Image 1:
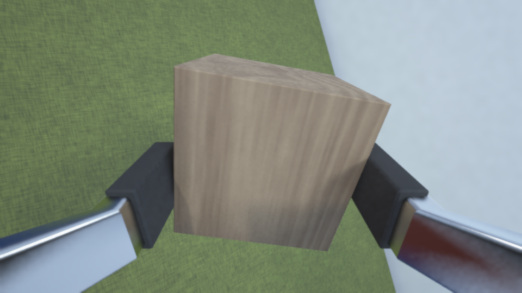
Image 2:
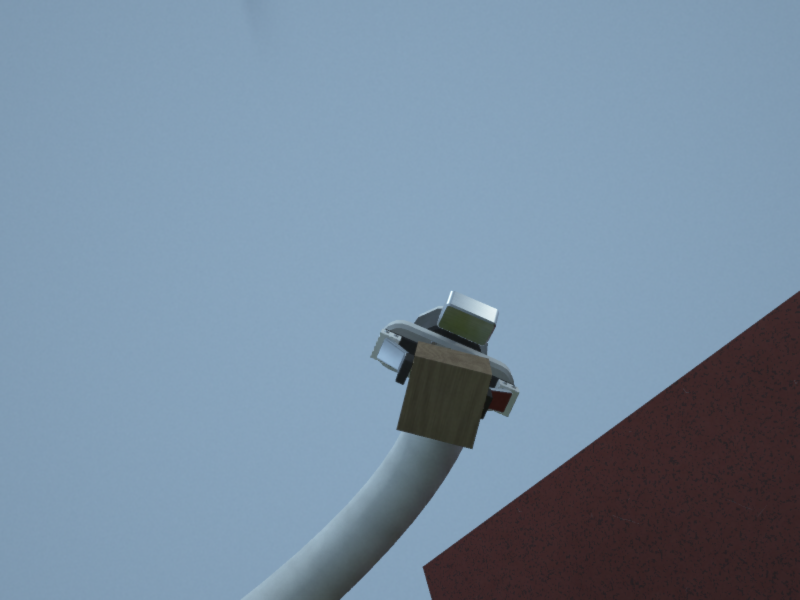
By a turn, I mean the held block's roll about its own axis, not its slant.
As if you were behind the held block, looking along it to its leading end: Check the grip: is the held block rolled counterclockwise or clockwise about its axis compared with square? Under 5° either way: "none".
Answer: Clockwise
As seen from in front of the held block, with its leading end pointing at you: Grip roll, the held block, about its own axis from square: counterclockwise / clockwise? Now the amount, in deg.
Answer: 10° counterclockwise
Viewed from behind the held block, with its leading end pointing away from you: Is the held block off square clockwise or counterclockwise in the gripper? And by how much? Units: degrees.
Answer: 10° clockwise
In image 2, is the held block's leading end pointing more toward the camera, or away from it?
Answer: Toward
